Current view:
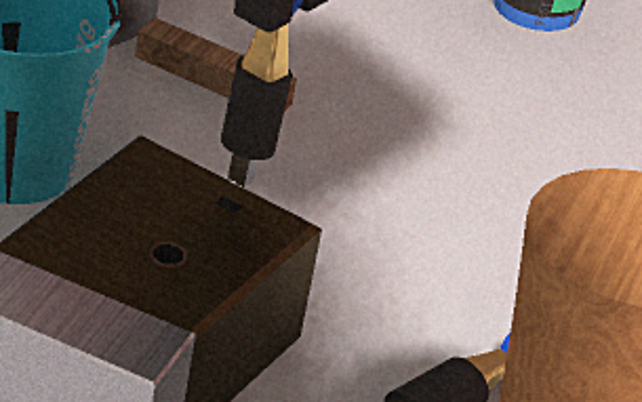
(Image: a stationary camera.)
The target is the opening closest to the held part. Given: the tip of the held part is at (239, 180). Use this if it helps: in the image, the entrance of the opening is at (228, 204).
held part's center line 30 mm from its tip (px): (263, 72)
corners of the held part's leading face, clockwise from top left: (227, 177), (235, 173), (252, 183), (243, 188)
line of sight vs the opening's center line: 51.9°
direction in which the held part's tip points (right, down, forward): [-0.10, 0.84, 0.53]
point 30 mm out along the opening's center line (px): (246, 101)
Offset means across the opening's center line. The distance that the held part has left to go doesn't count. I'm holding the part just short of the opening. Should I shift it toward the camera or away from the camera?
I should shift it toward the camera.
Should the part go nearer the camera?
Yes
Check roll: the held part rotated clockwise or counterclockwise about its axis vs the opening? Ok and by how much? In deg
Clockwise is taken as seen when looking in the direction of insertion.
Hard to tell from this view: probably between 13.0° clockwise and 24.0° counterclockwise. I'd look again from closer, or from another side.
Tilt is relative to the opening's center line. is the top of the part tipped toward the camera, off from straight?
no
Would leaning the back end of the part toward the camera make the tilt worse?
No
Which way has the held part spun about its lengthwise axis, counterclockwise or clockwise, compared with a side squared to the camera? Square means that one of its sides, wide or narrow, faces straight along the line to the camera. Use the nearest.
clockwise
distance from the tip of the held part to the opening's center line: 4.2 mm
